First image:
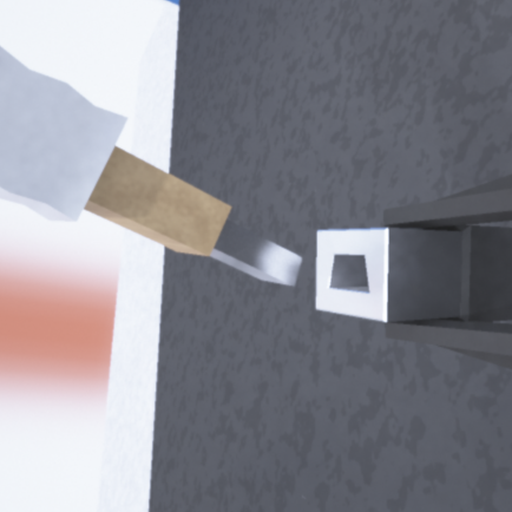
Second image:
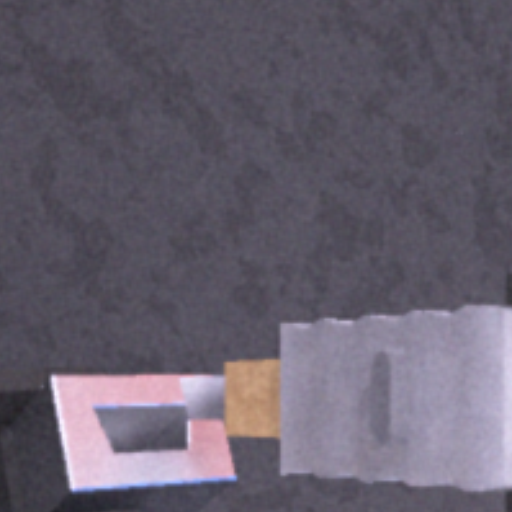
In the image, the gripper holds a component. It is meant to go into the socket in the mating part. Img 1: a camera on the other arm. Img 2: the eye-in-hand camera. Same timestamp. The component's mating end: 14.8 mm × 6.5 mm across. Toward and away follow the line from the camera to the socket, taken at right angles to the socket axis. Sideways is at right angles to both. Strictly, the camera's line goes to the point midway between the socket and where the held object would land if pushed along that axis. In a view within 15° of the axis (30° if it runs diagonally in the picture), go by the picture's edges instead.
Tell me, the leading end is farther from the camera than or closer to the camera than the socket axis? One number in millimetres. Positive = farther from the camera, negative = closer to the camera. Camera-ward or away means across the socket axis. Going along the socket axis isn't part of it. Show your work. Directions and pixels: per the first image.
The first image: leading end at (284, 270), socket at (347, 272)
The second image: leading end at (221, 398), socket at (147, 427)
Let g be the gap along the axis, d the offset away from the first image's camera, and s the offset downward in the first image
s ≈ -0.5 mm
In the first image it looks 14.0 mm out along the axis: 0.84 g + 0.55 d = 14.0
In the second image it looks 5.0 mm across the axis (right is positive): 0.6 d - 0.8 s = 5.0
Solving: g = 11.6 mm, d = 7.7 mm
Final answer: 7.7

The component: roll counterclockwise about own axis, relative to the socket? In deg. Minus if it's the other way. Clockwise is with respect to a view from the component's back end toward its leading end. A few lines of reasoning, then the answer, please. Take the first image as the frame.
Across its leading end, its midline runs from (279, 283) to (290, 257)
Matched to the socket, that would run from (279, 283) to (289, 257)
So it's rolled about 2° clockwise
Final answer: -2

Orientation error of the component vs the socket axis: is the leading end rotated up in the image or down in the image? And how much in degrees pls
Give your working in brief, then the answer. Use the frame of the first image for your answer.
Leading end at (284, 270)
50 mm back along its center line: (48, 155)
If it were straight, that would be at (20, 271)
The difference has a component of 116.4 px up in the image
At about 5.84 px/mm, that's 116.4 / 5.84 = 19.9 mm
Its back end leans asin(19.9 / 50) = 23° that way, so its leading end points down in the image
Final answer: 23° down

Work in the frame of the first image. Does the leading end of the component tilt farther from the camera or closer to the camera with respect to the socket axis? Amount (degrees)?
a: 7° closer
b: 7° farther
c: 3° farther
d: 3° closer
c
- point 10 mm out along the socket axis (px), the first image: (308, 272)
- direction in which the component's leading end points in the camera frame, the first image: [0.71, 0.39, 0.59]
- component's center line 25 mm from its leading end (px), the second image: (299, 398)
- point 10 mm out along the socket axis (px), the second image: (171, 403)
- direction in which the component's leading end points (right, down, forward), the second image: [-0.61, 0.01, 0.79]
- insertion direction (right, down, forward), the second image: [-0.57, 0.41, 0.71]
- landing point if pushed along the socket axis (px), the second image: (191, 426)
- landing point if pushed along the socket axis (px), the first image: (329, 270)

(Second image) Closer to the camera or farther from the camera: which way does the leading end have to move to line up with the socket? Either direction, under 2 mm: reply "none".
closer

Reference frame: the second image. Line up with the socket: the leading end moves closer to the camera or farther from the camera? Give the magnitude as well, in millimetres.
5.9 mm closer
